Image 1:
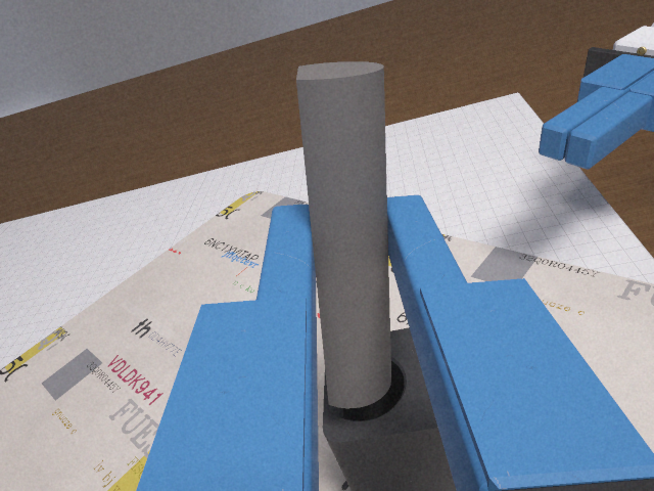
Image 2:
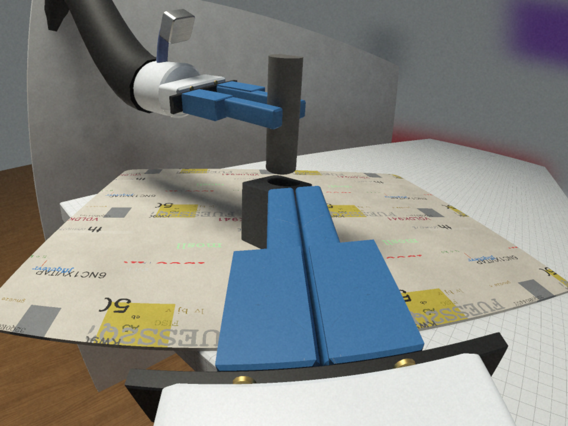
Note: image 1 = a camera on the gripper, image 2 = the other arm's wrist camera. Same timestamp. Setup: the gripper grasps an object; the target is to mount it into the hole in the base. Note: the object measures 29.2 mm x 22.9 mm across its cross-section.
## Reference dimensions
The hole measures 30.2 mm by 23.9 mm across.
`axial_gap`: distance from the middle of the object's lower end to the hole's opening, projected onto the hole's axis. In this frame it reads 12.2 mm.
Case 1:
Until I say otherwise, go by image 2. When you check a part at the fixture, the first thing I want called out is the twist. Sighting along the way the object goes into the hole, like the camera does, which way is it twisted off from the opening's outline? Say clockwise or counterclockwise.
counterclockwise
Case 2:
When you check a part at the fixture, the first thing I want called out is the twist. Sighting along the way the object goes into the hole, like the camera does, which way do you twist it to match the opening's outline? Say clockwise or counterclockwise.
clockwise
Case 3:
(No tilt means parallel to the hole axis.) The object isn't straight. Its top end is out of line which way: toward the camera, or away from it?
toward
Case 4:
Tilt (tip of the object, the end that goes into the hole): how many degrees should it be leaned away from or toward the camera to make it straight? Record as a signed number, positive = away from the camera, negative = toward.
-14°
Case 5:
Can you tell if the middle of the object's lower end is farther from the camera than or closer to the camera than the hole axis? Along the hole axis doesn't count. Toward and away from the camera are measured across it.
farther
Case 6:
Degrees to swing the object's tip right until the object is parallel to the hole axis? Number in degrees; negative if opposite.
-1
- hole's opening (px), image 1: (364, 384)
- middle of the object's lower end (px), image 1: (350, 378)
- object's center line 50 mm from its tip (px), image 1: (342, 255)
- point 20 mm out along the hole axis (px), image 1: (351, 349)
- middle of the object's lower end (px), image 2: (280, 167)
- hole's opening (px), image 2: (283, 181)
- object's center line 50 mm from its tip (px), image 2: (283, 118)
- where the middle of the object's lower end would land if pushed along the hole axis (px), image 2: (280, 179)
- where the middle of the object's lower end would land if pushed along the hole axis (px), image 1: (359, 399)
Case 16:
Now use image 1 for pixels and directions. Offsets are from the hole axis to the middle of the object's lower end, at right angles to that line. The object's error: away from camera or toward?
Toward the camera.
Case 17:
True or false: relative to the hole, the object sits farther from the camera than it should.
False
